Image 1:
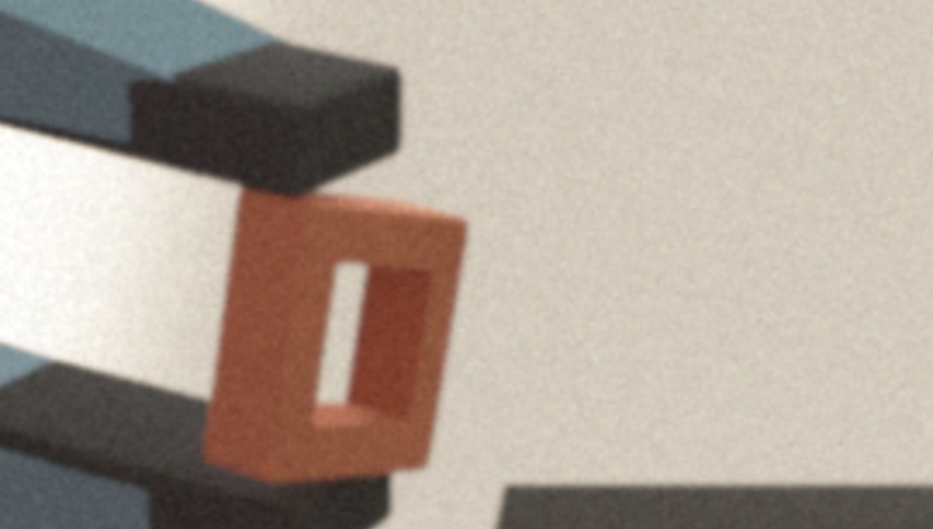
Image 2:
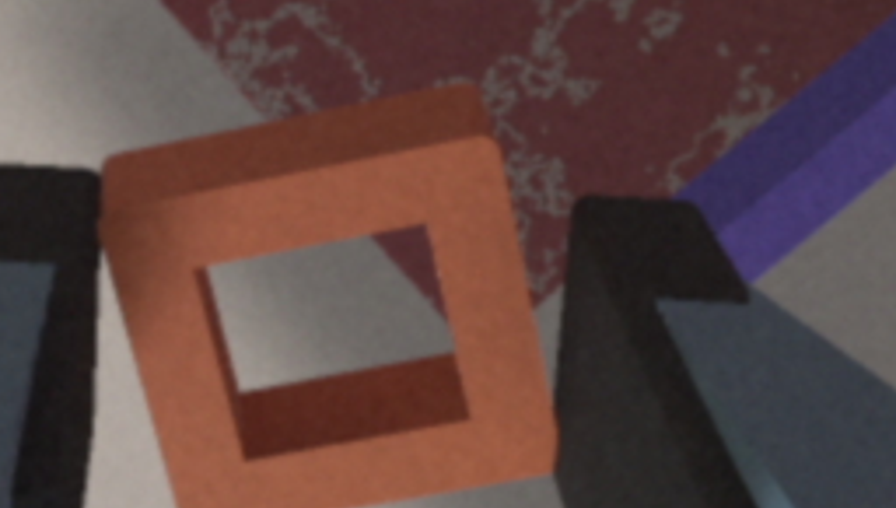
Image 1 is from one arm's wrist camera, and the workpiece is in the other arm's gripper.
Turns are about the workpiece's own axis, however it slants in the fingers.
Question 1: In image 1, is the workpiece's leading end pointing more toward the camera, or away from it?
Toward
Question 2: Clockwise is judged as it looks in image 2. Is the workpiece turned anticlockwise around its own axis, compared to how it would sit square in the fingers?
Yes
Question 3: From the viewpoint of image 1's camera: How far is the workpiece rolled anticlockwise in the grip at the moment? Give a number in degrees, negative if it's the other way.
-15
